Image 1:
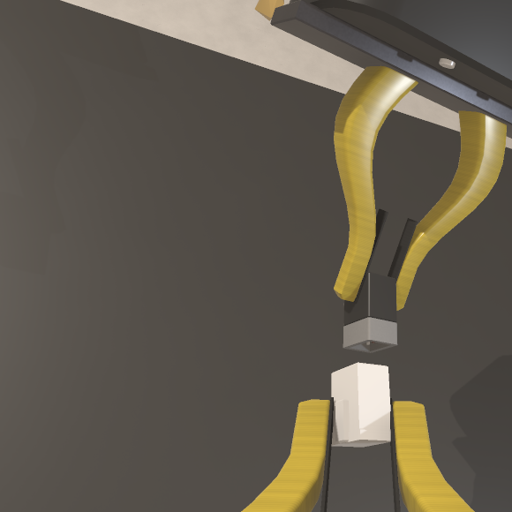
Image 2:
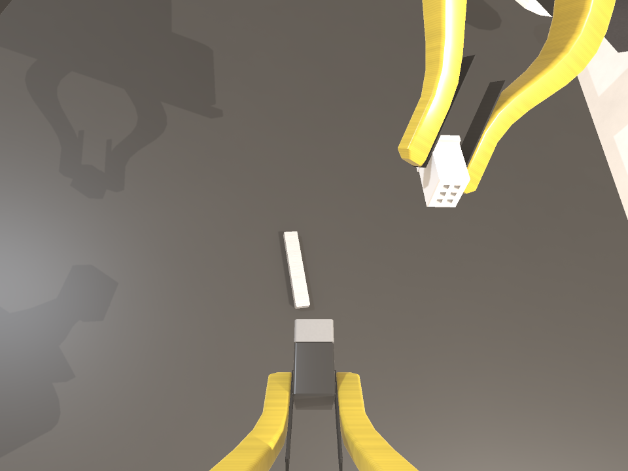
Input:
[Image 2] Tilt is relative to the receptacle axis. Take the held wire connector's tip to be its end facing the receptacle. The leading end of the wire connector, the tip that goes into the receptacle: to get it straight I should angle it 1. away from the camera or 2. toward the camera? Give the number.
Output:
2
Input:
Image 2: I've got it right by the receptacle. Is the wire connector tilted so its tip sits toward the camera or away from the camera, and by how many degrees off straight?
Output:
Tip away from the camera, 3°
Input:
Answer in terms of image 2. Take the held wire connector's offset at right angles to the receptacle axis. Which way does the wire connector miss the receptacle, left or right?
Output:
right
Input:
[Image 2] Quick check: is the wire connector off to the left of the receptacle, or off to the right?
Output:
It's off to the right.
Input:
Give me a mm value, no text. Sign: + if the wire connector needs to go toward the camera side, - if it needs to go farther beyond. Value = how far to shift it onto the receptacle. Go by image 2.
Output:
-40
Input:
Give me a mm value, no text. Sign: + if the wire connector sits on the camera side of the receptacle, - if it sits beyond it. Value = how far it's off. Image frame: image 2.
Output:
40
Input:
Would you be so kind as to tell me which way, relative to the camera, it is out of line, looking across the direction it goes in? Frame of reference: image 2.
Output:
Toward the camera
